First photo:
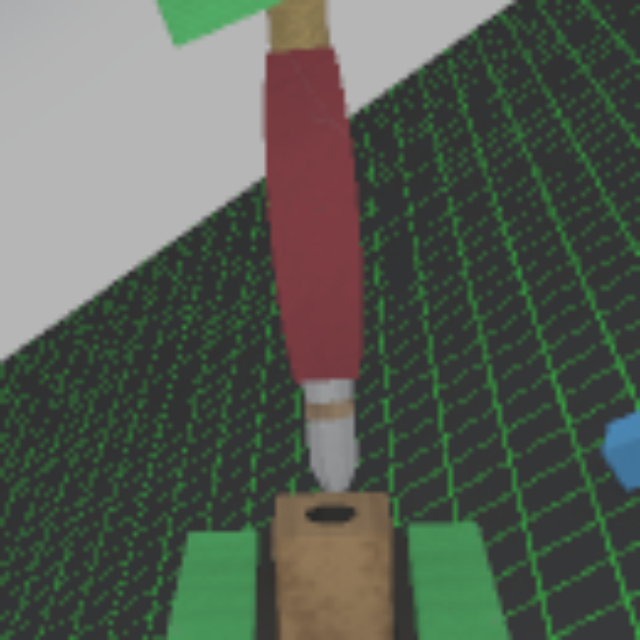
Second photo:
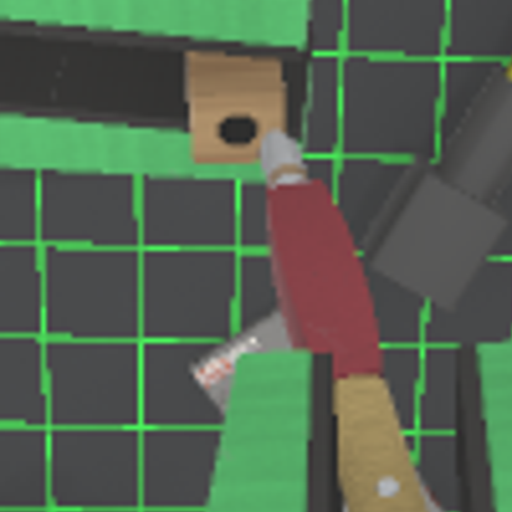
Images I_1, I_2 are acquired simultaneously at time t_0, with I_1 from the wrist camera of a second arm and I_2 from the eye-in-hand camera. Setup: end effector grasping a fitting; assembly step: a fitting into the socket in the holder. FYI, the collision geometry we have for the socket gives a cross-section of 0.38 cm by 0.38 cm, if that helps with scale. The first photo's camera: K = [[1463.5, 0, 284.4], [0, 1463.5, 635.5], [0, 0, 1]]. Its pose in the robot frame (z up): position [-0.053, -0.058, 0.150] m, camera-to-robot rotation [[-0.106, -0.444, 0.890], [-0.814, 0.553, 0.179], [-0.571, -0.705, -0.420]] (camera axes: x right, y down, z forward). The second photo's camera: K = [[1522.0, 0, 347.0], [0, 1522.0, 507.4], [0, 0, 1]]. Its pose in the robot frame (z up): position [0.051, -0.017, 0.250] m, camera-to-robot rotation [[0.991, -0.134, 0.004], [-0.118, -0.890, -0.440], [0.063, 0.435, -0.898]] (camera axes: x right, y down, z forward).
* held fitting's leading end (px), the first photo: x=336, y=489
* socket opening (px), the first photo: x=331, y=513
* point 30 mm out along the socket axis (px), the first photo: x=318, y=80
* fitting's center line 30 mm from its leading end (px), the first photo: x=301, y=63
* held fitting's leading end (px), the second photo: x=273, y=136
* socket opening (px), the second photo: x=238, y=130
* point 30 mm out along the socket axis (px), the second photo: x=267, y=393
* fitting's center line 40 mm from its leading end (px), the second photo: x=379, y=482
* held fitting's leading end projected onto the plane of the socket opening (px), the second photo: x=273, y=131
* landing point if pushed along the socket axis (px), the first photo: x=336, y=497
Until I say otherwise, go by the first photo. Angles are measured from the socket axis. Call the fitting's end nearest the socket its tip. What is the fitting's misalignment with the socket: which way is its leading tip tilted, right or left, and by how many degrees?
Right, 2.9 degrees
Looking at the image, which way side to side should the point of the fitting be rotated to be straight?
Left
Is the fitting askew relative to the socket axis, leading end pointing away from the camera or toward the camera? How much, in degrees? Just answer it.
toward, 6.6 degrees
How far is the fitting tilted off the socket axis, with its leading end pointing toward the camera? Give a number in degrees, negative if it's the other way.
6.6
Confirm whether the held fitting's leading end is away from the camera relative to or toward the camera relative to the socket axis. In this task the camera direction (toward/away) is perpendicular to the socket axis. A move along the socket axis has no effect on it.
away
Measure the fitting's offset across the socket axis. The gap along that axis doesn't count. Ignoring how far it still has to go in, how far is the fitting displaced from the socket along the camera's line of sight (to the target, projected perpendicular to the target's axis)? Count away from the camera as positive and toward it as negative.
+3.2 mm
